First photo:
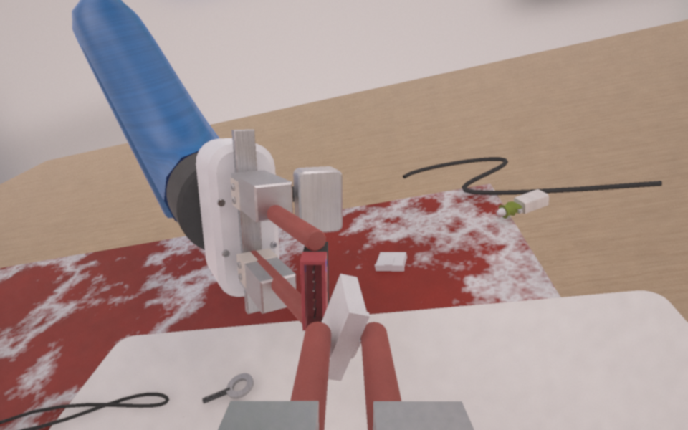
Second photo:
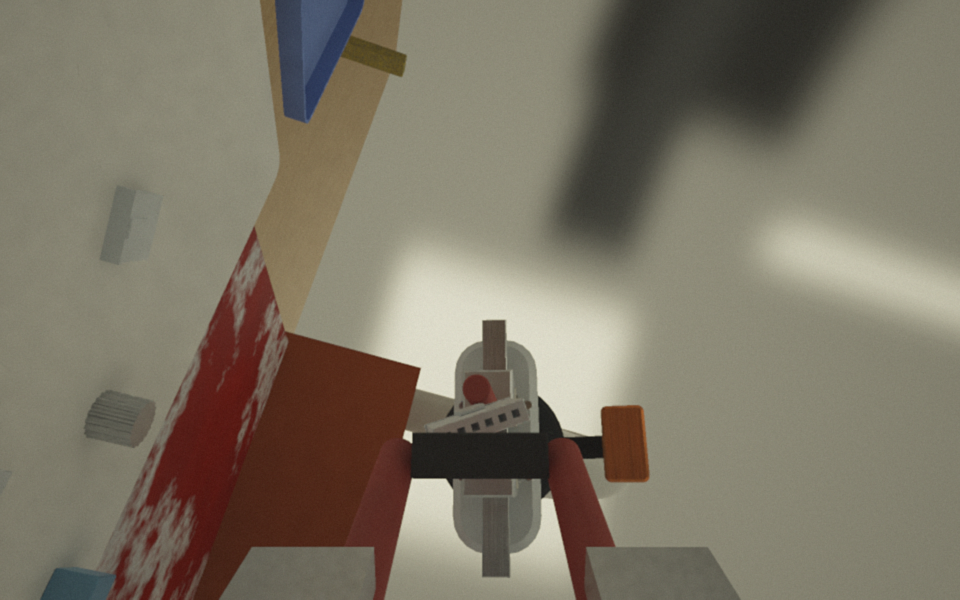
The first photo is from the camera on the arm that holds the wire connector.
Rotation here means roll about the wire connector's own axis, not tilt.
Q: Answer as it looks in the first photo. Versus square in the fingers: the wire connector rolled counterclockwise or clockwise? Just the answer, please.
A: clockwise
